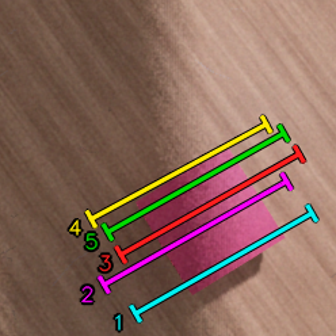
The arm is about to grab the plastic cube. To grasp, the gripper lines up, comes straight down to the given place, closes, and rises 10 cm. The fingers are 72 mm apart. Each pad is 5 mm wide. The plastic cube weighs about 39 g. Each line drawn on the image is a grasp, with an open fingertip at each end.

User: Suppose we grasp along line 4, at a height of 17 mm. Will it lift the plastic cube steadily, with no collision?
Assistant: No.
